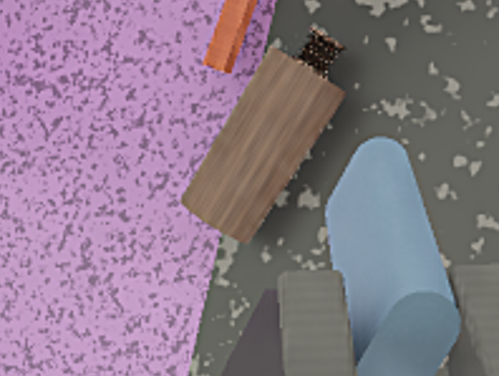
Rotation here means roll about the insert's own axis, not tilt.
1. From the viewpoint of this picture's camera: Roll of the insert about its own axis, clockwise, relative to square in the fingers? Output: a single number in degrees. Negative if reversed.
29
